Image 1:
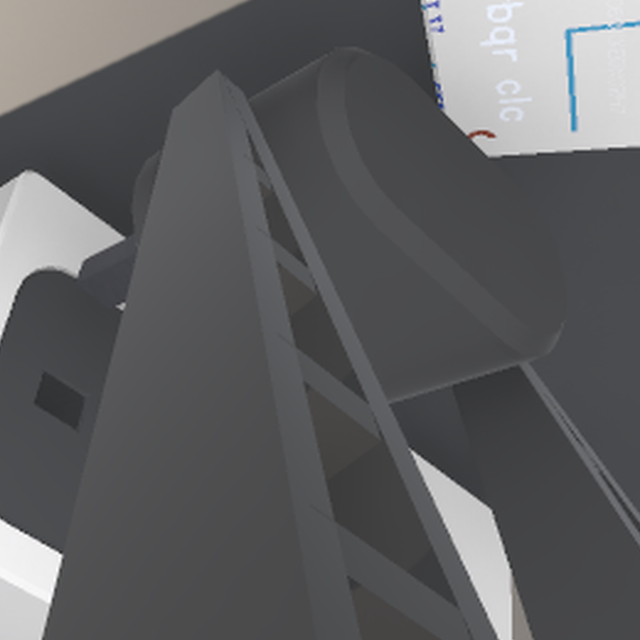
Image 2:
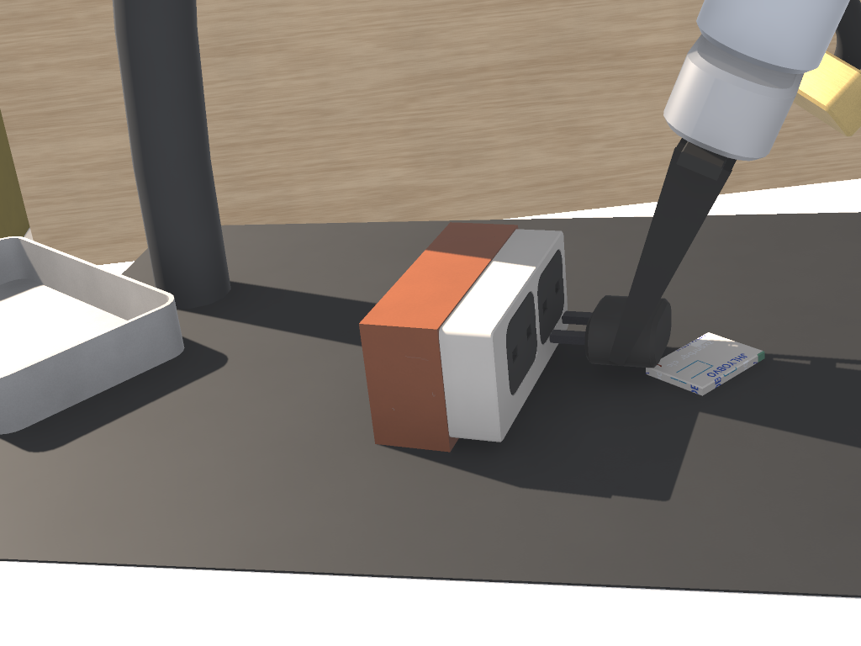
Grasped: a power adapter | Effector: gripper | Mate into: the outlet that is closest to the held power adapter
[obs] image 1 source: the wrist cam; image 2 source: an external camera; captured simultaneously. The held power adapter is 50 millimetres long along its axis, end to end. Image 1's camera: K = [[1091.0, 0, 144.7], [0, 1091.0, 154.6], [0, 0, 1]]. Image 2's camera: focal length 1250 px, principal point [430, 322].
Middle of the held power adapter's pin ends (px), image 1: [151, 329]
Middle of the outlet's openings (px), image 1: [126, 440]
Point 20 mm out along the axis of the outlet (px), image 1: [237, 400]
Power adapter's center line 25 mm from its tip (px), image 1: [287, 271]
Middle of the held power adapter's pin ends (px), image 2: [557, 326]
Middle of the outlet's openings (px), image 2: [551, 296]
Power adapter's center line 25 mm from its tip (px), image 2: [608, 329]
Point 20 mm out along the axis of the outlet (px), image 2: [593, 299]
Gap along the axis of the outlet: 1.6 mm
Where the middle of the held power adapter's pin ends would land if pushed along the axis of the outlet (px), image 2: [554, 326]
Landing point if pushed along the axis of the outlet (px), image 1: [144, 332]
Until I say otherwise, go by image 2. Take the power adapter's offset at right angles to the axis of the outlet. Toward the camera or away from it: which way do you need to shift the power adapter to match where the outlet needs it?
Toward
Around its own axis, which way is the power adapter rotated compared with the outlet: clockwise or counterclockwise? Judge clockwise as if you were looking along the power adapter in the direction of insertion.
Clockwise
